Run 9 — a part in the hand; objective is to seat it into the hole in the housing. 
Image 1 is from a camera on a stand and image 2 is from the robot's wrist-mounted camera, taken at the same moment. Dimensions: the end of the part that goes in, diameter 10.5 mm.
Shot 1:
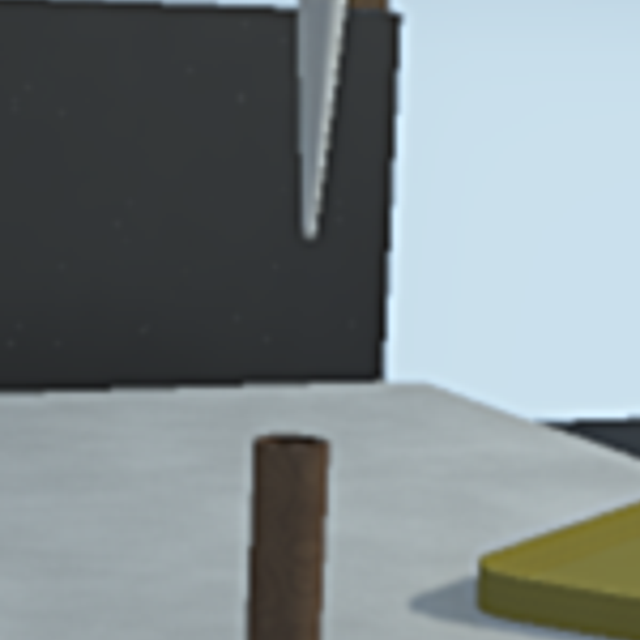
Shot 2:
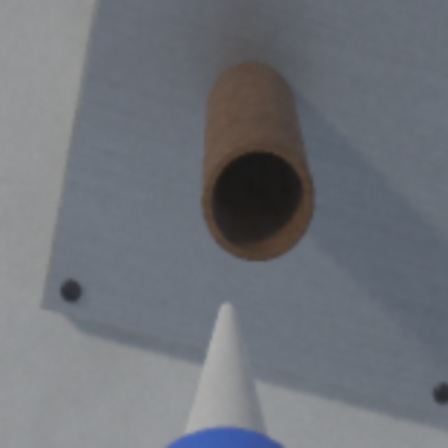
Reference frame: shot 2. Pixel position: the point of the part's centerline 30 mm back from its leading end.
(226, 407)
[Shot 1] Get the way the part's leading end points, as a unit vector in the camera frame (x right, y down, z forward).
[-0.07, 0.98, 0.16]
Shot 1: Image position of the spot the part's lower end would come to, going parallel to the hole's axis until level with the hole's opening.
(300, 436)
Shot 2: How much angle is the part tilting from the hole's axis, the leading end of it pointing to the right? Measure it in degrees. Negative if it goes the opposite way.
0.5
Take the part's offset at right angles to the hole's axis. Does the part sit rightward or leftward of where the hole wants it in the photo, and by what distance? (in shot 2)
Leftward, 5 mm
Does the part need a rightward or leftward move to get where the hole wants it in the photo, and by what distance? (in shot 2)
Rightward, 5 mm
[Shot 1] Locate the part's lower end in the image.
(309, 235)
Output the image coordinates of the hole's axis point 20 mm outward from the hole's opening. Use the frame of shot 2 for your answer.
(261, 241)
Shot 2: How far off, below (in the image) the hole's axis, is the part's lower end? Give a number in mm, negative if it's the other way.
1
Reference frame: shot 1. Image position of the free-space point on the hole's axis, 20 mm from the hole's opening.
(295, 349)
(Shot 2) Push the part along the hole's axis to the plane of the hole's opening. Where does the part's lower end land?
(226, 213)
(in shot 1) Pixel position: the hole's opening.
(291, 440)
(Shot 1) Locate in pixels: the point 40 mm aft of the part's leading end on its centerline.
(318, 51)
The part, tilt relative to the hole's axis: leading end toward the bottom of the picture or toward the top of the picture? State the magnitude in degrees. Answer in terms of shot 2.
Down, 0.2°
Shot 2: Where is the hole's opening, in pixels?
(258, 202)
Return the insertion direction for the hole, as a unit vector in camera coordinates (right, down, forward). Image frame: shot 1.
[-0.06, 0.98, 0.17]
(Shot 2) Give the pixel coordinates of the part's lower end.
(228, 312)
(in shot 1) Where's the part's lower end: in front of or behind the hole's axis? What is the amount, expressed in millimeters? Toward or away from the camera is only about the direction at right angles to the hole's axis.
Behind, 5 mm
